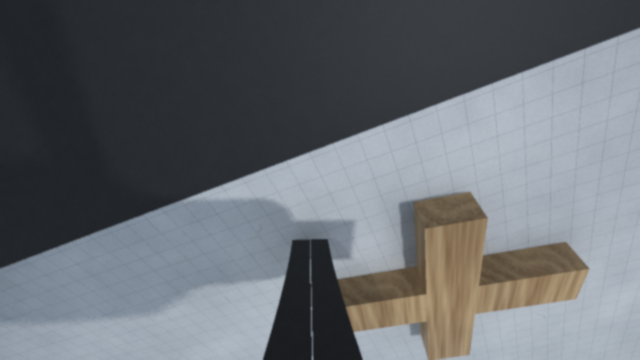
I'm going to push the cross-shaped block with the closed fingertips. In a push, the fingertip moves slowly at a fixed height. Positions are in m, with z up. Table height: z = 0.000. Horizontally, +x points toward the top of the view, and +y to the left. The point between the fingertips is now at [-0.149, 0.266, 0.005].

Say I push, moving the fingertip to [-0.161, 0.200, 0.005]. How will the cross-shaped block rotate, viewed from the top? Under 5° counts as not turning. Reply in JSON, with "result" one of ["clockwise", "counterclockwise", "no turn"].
{"result": "clockwise"}

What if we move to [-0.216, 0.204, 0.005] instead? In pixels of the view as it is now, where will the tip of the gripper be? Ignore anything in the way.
[427, 328]

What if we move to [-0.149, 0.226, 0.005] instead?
[405, 242]

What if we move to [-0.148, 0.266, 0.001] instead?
[310, 237]
